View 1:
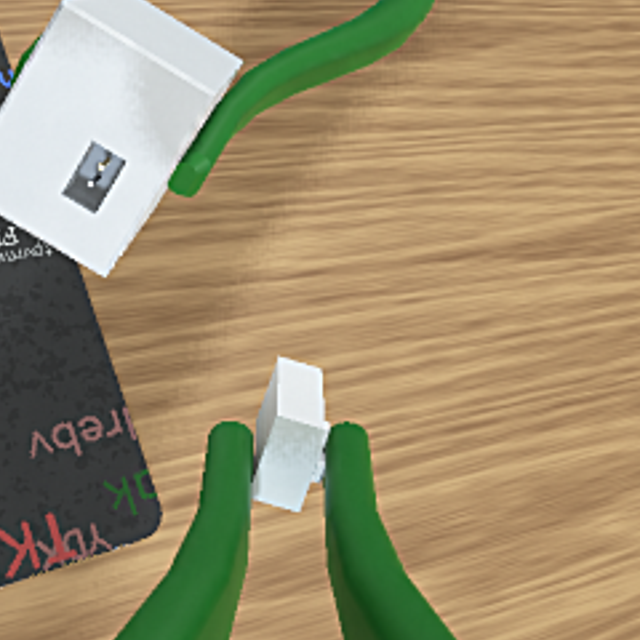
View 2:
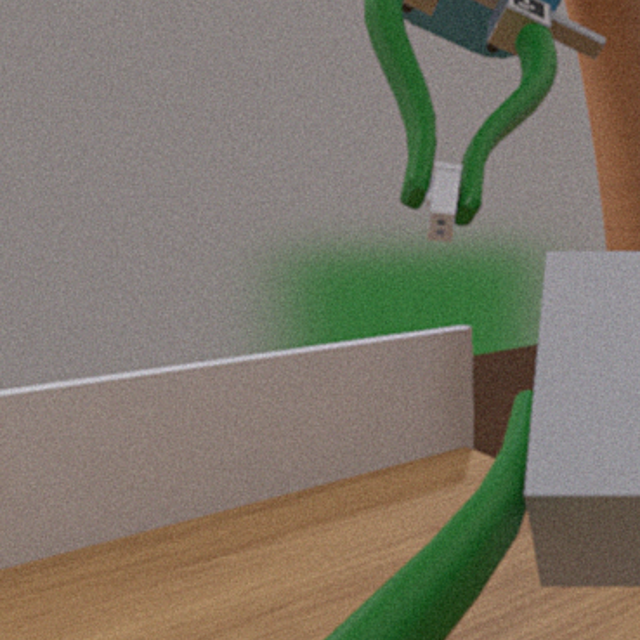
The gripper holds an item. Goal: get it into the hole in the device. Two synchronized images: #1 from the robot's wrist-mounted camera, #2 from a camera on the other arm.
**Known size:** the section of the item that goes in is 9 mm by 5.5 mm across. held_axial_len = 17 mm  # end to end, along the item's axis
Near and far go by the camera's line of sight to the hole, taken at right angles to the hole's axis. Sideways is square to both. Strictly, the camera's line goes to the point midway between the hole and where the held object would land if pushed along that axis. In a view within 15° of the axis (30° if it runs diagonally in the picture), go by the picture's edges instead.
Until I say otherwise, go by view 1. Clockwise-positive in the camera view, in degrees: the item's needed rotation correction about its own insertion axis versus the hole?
13°
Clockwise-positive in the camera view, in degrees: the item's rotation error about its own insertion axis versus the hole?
-13°
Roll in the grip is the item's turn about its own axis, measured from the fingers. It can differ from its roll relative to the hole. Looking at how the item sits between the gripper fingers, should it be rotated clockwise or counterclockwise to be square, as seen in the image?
Counterclockwise
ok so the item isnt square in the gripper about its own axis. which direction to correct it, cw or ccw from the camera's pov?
ccw
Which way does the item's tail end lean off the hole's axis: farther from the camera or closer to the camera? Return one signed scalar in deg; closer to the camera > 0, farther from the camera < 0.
-3
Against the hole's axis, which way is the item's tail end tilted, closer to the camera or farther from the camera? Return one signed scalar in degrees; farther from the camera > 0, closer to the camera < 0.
3
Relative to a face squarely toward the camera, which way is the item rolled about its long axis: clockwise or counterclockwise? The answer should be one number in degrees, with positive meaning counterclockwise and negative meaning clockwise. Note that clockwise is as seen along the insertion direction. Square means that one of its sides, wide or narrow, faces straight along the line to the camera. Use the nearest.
-18
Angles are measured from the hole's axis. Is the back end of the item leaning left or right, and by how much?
Right, 4°
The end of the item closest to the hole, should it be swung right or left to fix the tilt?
It should be swung right.
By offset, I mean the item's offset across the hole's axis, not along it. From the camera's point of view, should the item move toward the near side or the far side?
Toward the near side.
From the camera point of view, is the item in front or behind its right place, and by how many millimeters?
Behind, 6.3 mm
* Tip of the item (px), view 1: [288, 393]
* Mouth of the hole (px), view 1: [94, 177]
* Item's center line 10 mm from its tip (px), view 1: [288, 432]
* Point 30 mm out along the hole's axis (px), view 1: [42, 226]
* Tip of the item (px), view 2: [440, 227]
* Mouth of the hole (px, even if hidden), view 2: [597, 318]
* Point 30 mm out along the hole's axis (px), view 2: [599, 214]
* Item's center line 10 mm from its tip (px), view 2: [444, 199]
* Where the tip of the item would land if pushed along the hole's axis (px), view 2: [417, 326]
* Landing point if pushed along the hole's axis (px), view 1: [297, 321]
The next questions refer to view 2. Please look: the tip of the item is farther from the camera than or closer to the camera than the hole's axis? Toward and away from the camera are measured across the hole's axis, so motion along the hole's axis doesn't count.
Farther
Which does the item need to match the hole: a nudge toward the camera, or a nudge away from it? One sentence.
It needs a nudge toward the camera.
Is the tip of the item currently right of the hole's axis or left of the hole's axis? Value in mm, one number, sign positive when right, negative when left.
-35.0
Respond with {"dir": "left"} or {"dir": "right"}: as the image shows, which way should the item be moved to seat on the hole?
{"dir": "right"}
